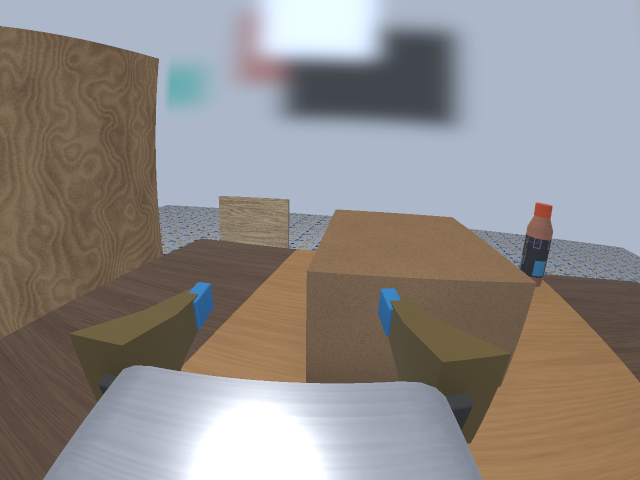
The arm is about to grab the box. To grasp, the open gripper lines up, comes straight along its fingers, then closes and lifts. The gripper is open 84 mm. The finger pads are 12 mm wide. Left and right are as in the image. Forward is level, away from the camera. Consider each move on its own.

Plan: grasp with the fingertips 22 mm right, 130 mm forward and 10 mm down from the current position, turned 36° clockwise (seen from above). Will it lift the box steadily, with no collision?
No

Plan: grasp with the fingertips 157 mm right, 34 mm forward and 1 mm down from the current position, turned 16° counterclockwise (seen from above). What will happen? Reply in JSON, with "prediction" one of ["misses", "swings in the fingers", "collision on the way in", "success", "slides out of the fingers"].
{"prediction": "slides out of the fingers"}

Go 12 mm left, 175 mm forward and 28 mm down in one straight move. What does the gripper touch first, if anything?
The box
